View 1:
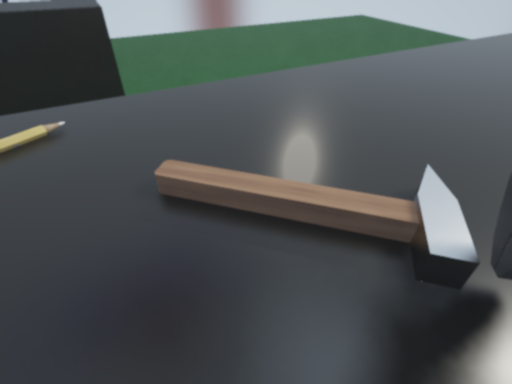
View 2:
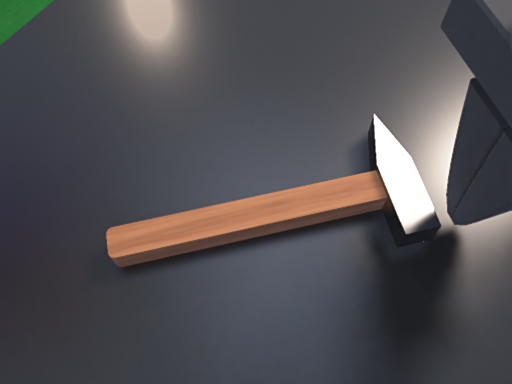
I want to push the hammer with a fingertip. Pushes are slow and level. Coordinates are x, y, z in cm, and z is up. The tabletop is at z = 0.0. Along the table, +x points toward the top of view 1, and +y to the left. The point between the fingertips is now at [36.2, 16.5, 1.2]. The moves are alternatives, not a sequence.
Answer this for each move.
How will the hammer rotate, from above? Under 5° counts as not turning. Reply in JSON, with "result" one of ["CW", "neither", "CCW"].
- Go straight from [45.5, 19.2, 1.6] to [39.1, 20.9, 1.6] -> {"result": "CCW"}
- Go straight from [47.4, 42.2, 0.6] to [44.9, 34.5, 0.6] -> {"result": "neither"}
